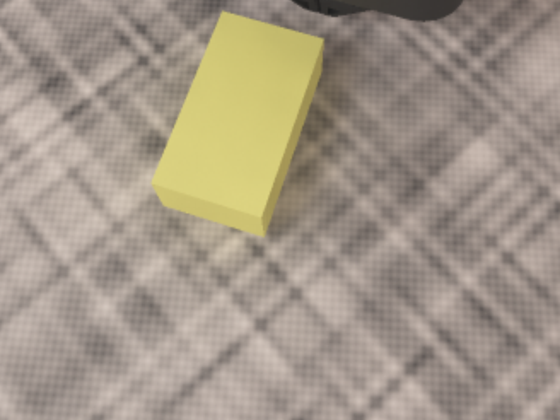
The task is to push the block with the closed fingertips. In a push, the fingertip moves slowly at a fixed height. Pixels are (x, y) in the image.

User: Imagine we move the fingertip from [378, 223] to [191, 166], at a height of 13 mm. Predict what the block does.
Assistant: It slides, and turns clockwise by about 50° (seen from above).

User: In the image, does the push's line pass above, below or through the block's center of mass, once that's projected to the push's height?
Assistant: Below it

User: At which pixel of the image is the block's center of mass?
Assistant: [243, 123]

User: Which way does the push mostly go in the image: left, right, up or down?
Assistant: left
